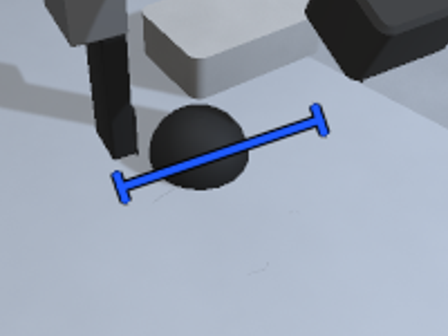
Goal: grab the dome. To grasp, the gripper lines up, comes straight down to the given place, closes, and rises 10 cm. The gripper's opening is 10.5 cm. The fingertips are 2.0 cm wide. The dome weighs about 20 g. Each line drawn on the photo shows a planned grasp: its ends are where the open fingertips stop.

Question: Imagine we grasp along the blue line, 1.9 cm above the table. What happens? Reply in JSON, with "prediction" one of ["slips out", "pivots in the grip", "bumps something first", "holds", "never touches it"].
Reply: {"prediction": "slips out"}
